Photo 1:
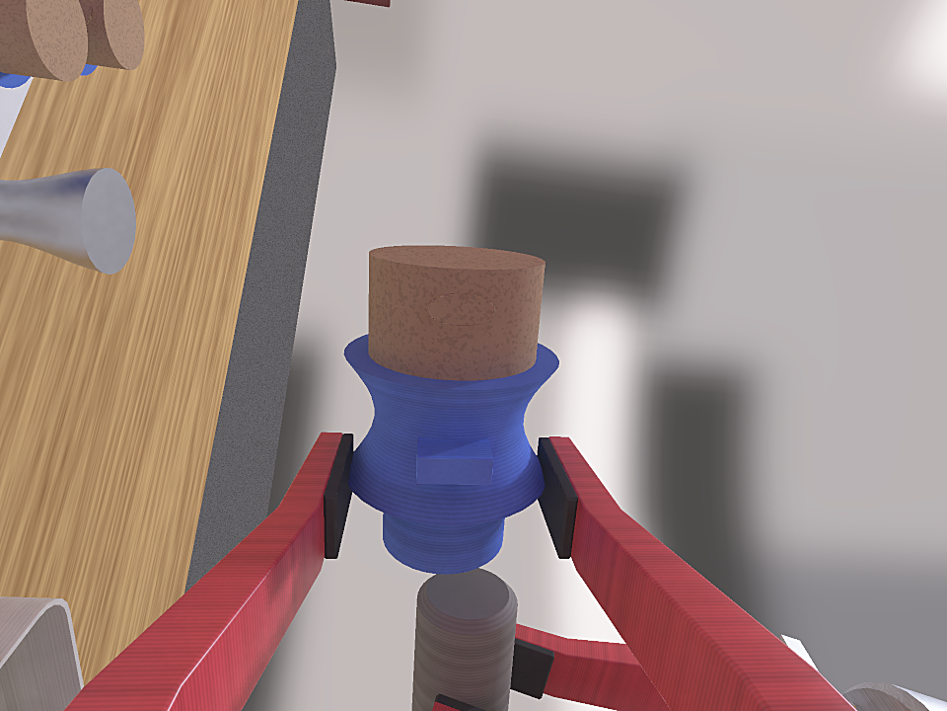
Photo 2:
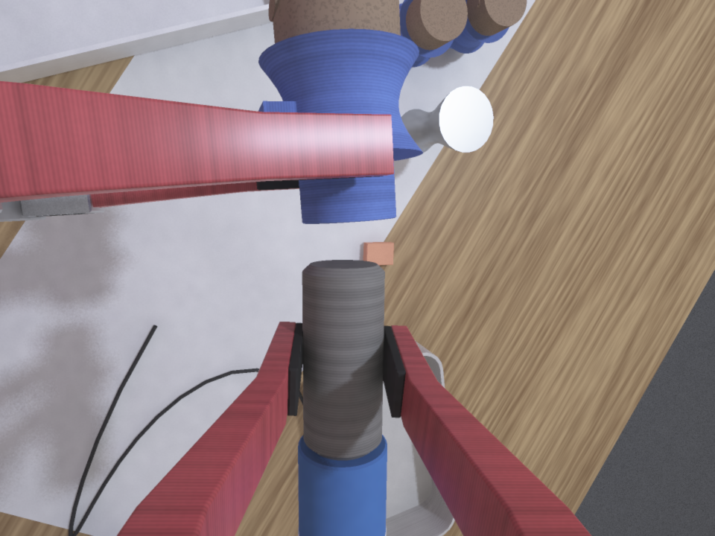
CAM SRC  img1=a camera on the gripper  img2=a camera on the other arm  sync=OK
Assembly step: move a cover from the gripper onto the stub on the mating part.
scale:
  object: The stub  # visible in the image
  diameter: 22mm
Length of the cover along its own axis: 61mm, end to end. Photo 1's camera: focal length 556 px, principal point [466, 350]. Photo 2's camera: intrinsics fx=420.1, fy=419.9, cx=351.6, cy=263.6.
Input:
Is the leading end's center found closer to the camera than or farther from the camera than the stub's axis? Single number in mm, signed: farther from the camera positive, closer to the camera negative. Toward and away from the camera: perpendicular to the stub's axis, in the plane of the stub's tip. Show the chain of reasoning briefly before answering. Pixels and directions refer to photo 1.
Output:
Photo 1: leading end at [443, 534], stub at [467, 591]
Photo 2: leading end at [349, 220], stub at [343, 263]
Let g be the gap along the axis, d the offset away from photo 1's camera, and s the offset to the right in photo 1
s ≈ -6.2 mm
In photo 1 it looks 10.8 mm out along the axis: 0.81 g + 0.58 d + 0.02 s = 10.8
In photo 2 it looks 1.5 mm across the axis (right is positive): 0.98 d + 0.21 s = 1.5
Solving: g = 11.4 mm, d = 2.9 mm
=> 2.9

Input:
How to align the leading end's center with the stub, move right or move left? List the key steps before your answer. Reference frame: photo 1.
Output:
Leading end at [443, 534], stub at [467, 591]
Gap along the axis ≈ 11.4 mm
Pushed straight on, it lands at [440, 581]
Its miss has a component of 28.0 px left
Scale that way ≈ 4.53 px/mm
Offset = 28.0 / 4.53 = 6.2 mm
=> Right

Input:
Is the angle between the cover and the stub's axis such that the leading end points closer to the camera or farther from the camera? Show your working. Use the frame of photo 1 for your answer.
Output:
Leading end at [443, 534]
50 mm back along its center line: [454, 311]
If it were straight, that would be at [455, 308]
The difference has a component of 2.8 px closer to the camera
At about 0.76 px/mm, that's 2.8 / 0.76 = 3.7 mm
Its tail end leans asin(3.7 / 50) = 4° that way, so its leading end points farther from the camera
=> Farther
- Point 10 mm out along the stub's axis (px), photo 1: [470, 549]
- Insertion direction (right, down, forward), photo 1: [-0.06, 0.97, 0.22]
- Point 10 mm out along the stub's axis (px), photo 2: [343, 226]
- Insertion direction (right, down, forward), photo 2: [-0.01, 0.99, 0.13]
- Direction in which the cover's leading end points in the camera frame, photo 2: [0.06, 0.99, 0.14]
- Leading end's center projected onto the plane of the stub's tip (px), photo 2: [349, 260]
